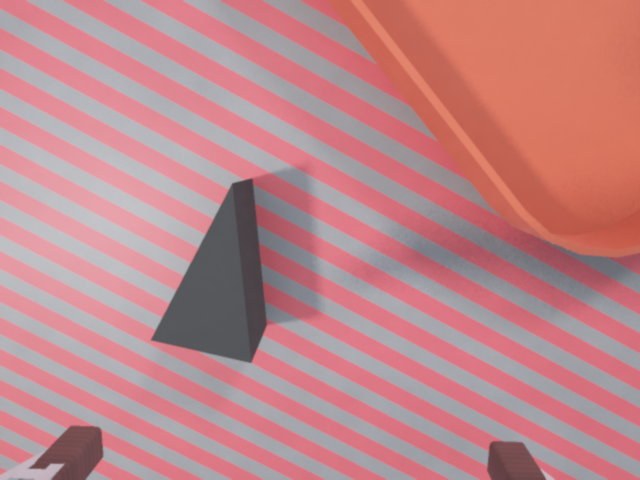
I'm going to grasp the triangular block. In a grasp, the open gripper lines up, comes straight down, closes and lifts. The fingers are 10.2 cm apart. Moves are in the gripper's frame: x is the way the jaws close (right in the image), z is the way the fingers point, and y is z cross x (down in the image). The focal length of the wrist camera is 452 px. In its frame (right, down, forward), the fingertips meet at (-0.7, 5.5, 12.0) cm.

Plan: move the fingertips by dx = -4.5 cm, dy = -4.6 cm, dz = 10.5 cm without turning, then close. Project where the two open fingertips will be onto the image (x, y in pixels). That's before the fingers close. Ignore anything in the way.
(116, 216) and (327, 220)

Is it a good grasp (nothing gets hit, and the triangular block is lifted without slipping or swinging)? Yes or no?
Yes

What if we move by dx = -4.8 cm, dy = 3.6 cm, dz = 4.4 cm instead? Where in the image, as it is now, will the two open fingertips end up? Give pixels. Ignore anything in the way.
(45, 450) and (312, 460)

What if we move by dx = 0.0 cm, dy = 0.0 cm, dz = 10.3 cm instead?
(209, 312) and (418, 318)
